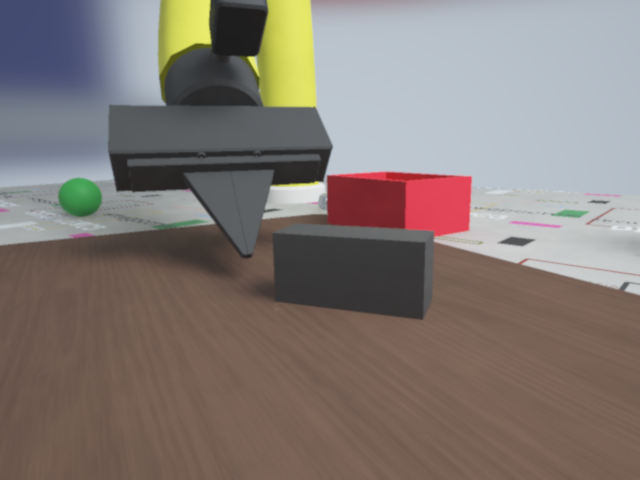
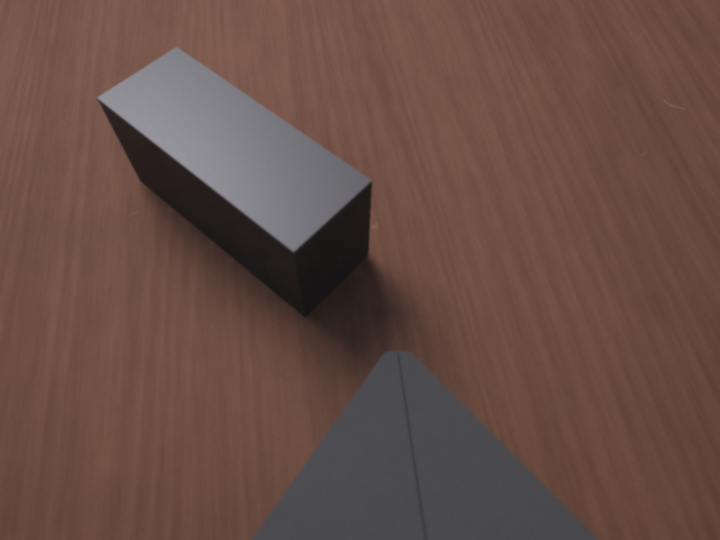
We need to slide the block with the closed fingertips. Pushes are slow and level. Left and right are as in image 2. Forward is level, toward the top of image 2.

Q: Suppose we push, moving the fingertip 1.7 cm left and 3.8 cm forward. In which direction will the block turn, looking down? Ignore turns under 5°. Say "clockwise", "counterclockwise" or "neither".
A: counterclockwise

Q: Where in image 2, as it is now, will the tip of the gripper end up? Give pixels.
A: (329, 221)
